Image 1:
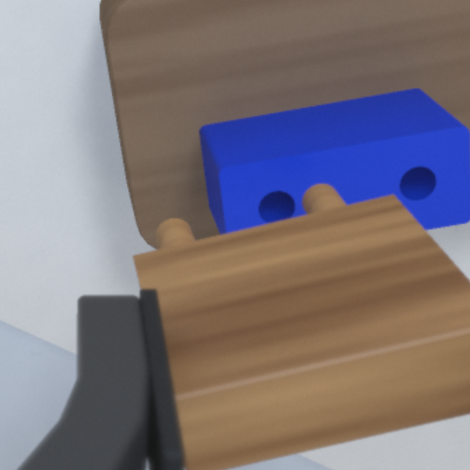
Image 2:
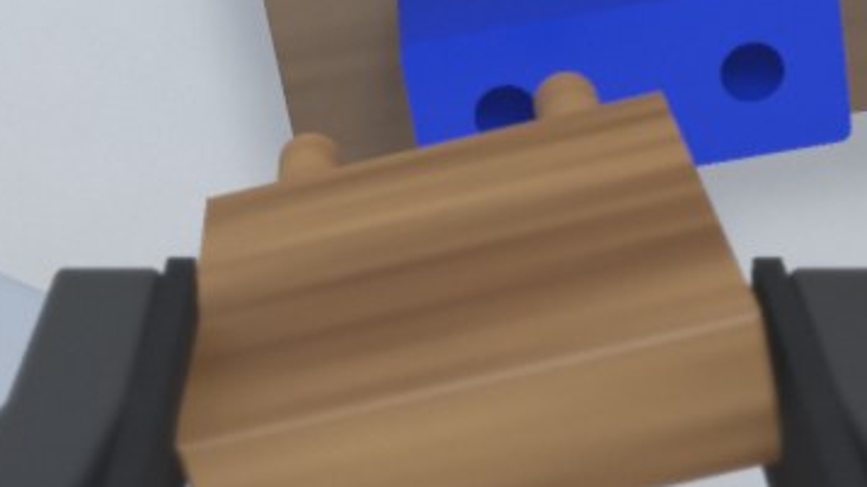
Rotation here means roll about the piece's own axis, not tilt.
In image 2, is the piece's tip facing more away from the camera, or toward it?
Away
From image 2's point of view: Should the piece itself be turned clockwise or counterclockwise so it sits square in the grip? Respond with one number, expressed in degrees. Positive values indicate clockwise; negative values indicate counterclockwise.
13
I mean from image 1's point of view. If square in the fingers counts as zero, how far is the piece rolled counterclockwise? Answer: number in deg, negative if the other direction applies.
13
